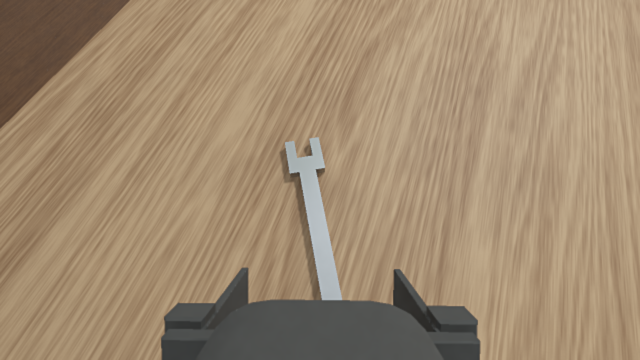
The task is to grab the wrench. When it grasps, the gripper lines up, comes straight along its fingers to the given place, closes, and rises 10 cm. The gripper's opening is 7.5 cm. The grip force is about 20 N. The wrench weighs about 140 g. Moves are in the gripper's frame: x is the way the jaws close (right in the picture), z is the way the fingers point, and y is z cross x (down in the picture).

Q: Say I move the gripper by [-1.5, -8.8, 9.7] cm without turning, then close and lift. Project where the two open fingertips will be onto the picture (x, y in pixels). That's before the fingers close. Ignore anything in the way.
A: [257, 134] and [349, 135]

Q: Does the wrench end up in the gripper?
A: No.
